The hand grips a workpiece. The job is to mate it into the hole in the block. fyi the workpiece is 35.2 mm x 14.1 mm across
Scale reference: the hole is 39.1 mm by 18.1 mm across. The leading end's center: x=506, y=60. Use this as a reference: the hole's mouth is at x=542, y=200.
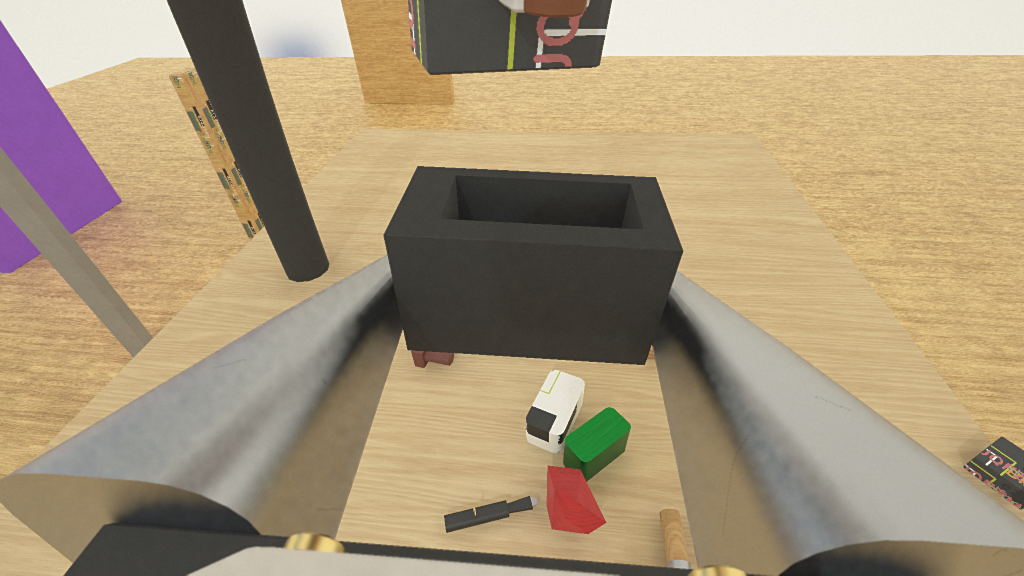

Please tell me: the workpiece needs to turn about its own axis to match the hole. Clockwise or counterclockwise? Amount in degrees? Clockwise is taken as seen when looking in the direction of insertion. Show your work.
Across its leading end, its midline runs from x=422, y=63 to x=580, y=57
Matched to the hole, that would run from x=422, y=52 to x=590, y=69
So it's rolled about 25° counterclockwise
Answer: clockwise, 25 degrees
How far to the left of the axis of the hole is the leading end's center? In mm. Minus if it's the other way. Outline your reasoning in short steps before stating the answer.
Leading end at x=506, y=60, hole at x=542, y=200
Gap along the axis ≈ 22.4 mm
Pushed straight in, it lands at x=505, y=164
Its miss has a component of 37.9 px left
Scale that way ≈ 4.52 px/mm
Offset = 37.9 / 4.52 = 8.4 mm
Answer: 8.4
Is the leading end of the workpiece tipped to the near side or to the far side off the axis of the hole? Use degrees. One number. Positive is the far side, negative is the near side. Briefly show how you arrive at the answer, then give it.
Leading end at x=506, y=60
10 mm back along its center line: x=509, y=2
If it were straight, that would be at x=506, y=2
The difference has a component of 0.2 px to the near side
At about 0.98 px/mm, that's 0.2 / 0.98 = 0.2 mm
Its tail end leans asin(0.2 / 10) = 1° that way, so its leading end points to the far side
Answer: 1
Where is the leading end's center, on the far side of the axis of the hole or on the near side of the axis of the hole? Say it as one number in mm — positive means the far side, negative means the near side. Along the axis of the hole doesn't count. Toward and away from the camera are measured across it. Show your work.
Leading end at x=506, y=60, hole at x=542, y=200
Gap along the axis ≈ 22.4 mm
Pushed straight in, it lands at x=505, y=164
Its miss has a component of 34.4 px to the far side
Scale that way ≈ 2.17 px/mm
Offset = 34.4 / 2.17 = 15.9 mm
Answer: 15.9
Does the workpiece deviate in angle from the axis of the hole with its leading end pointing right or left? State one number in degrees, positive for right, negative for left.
-3
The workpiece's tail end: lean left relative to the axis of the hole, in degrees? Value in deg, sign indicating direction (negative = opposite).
-3
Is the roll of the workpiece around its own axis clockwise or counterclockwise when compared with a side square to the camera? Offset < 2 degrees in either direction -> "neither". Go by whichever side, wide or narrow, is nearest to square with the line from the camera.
counterclockwise
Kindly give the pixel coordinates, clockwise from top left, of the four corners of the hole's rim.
x=455, y=175, x=631, y=183, x=643, y=229, x=440, y=218
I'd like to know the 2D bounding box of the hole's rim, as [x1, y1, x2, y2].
[440, 175, 643, 229]
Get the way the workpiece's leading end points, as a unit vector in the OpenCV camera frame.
[-0.07, 0.73, 0.68]
